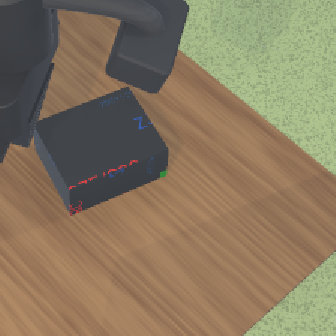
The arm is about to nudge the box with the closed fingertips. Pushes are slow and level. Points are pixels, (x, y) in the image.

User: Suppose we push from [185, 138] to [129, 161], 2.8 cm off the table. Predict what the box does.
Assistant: It slides, and turns clockwise by about 25° (seen from above).
